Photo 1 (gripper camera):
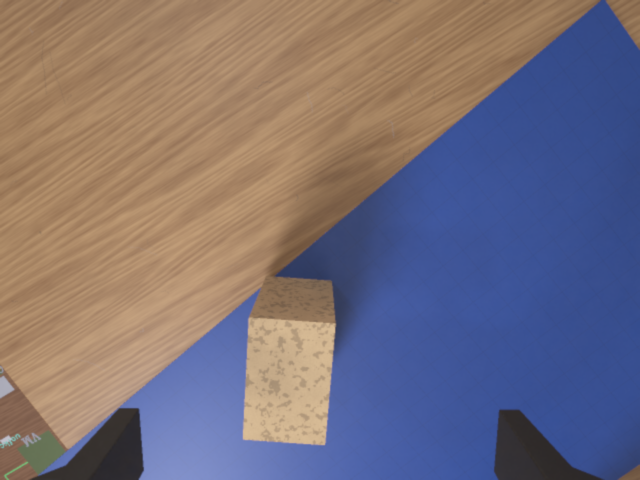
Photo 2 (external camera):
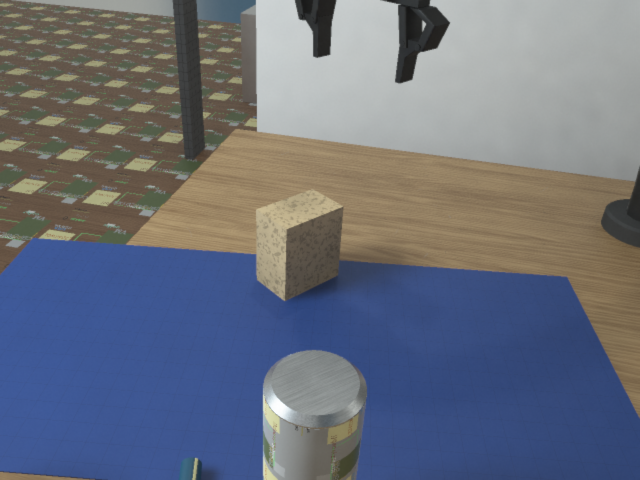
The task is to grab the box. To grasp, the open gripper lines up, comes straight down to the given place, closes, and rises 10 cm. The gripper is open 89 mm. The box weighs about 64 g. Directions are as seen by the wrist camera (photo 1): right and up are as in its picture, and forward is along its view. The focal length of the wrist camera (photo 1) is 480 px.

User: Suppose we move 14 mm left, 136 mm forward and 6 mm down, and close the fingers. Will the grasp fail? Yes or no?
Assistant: No

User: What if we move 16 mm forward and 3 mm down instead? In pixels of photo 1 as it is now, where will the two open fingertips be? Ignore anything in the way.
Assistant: [162, 428] and [475, 429]

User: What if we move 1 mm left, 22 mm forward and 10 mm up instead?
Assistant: [165, 376] and [464, 377]

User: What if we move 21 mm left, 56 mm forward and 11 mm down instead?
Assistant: [139, 406] and [382, 406]

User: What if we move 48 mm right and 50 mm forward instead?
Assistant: [328, 381] and [578, 382]

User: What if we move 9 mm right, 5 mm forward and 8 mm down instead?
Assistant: [184, 464] and [524, 465]

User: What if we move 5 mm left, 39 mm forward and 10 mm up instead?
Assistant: [168, 362] and [437, 363]
